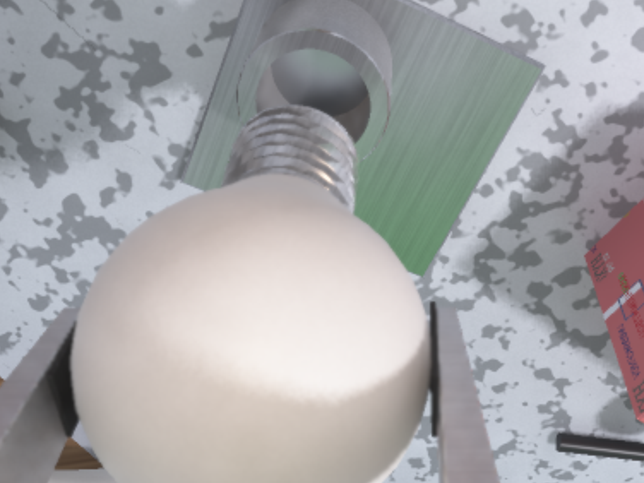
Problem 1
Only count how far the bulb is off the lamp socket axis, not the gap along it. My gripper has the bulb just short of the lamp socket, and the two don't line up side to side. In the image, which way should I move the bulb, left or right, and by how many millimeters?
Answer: Right, 0.7 mm
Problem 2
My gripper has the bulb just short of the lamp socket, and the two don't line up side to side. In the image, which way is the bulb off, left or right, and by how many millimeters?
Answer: Left, 0.7 mm
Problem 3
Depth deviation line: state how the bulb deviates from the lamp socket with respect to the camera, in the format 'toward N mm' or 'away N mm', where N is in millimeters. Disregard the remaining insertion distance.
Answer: toward 1.6 mm
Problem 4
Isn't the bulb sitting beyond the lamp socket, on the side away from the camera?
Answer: No
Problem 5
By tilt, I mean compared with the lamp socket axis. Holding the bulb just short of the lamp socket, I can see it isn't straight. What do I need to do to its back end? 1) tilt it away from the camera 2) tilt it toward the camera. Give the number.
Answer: 2
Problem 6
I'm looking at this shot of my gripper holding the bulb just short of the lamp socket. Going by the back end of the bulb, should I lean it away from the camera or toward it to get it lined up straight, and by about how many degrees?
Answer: Toward the camera, 6°
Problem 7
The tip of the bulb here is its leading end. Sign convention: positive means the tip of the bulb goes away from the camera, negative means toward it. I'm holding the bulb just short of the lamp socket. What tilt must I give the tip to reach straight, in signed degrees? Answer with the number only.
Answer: 6
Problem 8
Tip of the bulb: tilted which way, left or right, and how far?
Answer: 2° to the left
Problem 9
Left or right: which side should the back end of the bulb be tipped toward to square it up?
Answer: Left
